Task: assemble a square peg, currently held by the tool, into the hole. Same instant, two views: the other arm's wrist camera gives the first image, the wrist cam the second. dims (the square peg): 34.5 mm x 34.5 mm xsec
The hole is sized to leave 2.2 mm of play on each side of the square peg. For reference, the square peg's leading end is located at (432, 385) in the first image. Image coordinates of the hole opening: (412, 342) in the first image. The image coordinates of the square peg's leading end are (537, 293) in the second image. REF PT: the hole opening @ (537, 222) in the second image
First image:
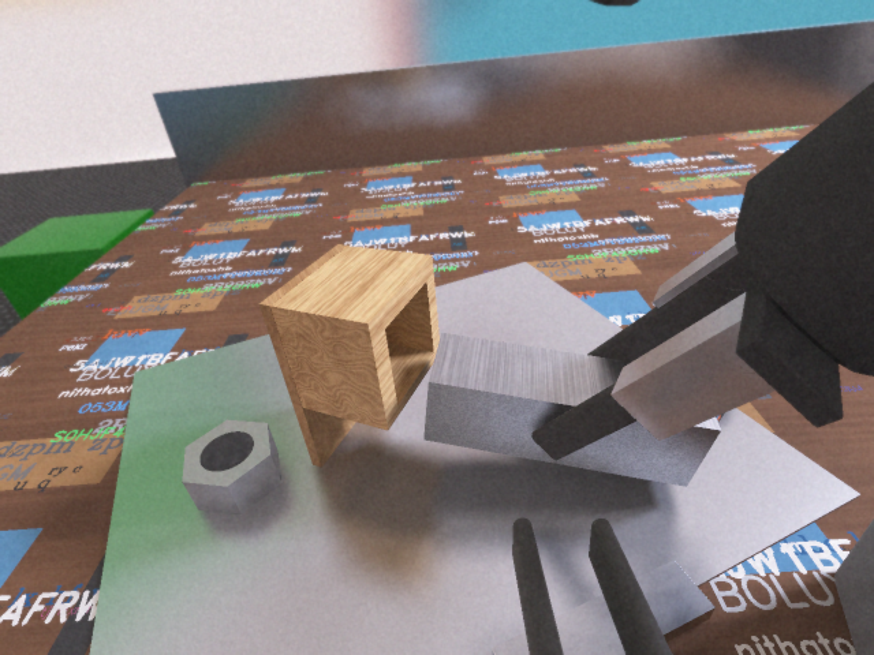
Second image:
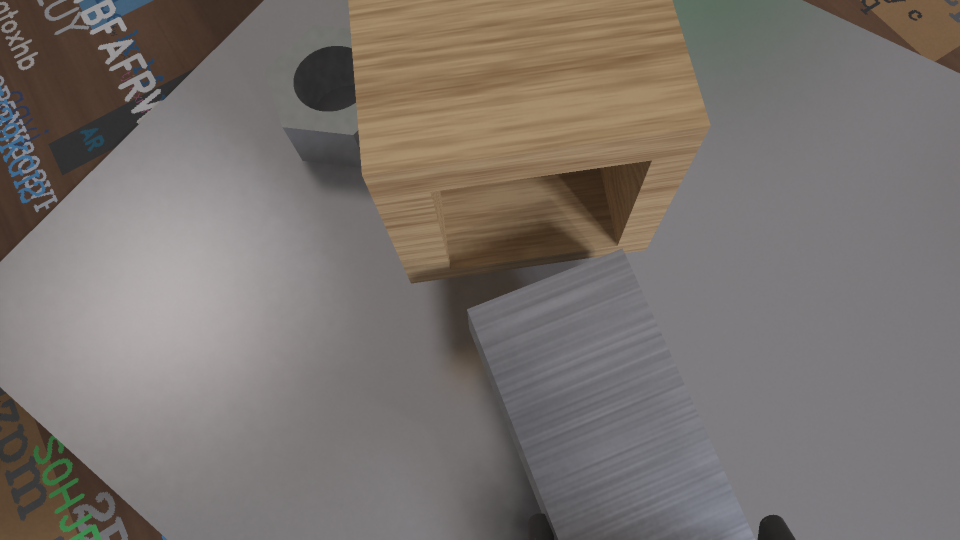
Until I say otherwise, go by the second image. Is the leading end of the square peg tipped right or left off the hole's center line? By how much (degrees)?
left, 13°
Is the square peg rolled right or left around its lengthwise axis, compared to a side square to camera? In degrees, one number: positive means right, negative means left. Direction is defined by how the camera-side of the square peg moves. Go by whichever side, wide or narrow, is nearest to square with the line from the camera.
+9
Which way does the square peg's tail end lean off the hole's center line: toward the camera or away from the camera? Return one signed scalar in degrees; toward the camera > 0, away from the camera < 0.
-10
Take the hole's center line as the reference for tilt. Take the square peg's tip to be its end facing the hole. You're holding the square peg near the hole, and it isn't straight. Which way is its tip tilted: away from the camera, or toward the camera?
toward
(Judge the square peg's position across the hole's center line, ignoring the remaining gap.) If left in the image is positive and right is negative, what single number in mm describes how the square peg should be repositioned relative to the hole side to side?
-3 mm
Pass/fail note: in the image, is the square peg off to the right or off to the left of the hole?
Off to the left
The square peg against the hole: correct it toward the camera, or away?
toward the camera
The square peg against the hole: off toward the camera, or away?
away
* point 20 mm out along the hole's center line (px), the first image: (455, 350)
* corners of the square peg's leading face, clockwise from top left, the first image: (441, 332), (436, 388), (423, 439), (428, 381)
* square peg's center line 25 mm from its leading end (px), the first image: (488, 394)
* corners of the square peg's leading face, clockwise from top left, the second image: (467, 309), (622, 248), (593, 280), (469, 329)
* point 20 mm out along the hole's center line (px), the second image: (554, 316)
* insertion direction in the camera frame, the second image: [-0.13, -0.93, 0.35]
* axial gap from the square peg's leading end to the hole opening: 8 mm
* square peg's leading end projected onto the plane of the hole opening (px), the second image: (532, 262)
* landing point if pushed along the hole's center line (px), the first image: (417, 381)
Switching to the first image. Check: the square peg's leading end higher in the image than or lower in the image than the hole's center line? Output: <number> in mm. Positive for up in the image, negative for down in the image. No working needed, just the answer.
-17
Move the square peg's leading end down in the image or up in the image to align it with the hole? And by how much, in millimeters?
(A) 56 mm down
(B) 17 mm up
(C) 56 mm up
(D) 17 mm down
B
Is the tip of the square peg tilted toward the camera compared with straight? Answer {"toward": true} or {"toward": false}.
{"toward": true}
